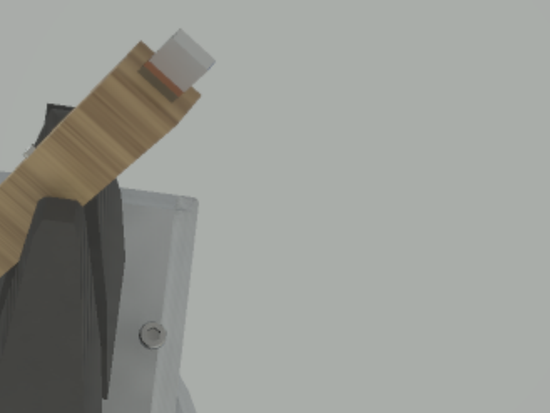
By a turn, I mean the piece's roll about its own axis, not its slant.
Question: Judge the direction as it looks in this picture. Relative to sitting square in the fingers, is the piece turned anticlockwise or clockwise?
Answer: Clockwise
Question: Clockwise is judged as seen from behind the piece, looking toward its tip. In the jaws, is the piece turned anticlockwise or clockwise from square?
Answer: Anticlockwise
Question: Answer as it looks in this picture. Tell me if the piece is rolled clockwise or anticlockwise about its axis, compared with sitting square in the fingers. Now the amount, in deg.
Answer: 31° clockwise
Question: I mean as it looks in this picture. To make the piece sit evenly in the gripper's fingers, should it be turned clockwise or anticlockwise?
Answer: Anticlockwise
